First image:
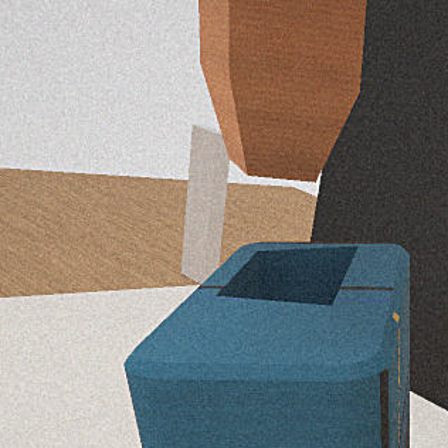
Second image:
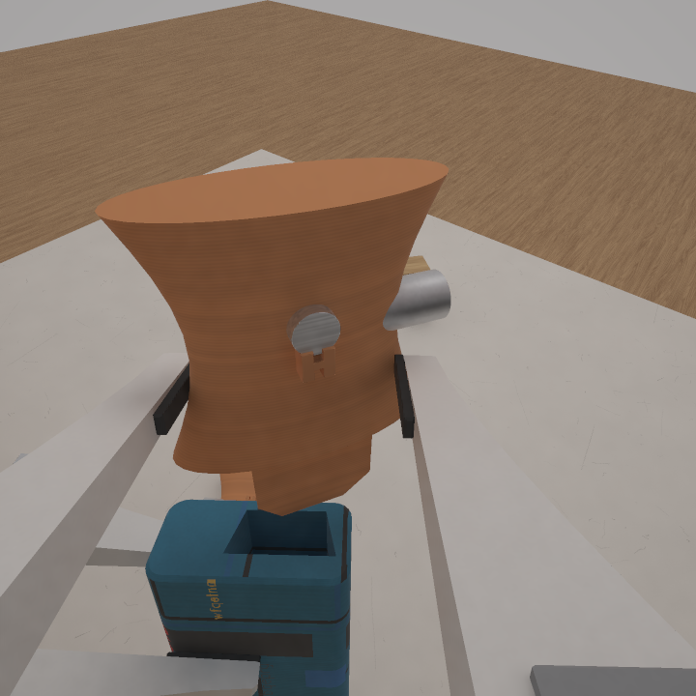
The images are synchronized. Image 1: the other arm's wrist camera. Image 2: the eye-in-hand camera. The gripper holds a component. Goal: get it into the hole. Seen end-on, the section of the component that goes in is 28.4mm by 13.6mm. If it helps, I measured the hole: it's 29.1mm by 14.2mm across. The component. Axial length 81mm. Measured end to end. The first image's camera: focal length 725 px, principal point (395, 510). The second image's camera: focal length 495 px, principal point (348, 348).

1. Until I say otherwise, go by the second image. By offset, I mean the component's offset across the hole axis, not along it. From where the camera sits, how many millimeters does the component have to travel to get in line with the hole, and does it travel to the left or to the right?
7.3 mm, to the left
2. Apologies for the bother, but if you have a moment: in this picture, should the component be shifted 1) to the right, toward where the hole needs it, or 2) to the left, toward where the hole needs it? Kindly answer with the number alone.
2
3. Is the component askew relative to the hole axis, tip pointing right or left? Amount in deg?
Right, 1°
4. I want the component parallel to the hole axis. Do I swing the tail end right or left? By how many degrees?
Right, 1°
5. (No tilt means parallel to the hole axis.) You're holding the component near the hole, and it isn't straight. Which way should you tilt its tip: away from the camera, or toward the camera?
toward
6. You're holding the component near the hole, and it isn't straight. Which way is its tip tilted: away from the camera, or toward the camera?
away
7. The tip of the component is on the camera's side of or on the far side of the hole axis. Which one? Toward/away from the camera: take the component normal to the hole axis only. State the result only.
Far side
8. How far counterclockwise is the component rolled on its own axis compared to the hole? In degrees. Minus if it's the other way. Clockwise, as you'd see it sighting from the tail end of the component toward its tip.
24
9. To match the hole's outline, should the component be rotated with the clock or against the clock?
with
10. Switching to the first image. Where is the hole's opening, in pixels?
(292, 271)
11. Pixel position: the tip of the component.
(268, 168)
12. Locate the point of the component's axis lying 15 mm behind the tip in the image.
(271, 30)
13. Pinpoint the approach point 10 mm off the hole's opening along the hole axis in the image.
(285, 187)
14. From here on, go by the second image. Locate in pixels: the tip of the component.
(308, 493)
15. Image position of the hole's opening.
(283, 531)
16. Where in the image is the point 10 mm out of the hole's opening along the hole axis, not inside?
(280, 506)
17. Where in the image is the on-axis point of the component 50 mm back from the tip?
(299, 341)
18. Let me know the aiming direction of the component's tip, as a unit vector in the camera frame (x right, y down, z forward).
[-0.01, 0.79, 0.62]
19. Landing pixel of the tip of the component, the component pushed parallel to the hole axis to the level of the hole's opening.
(309, 522)
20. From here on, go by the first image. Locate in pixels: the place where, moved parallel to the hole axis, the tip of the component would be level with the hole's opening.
(277, 258)
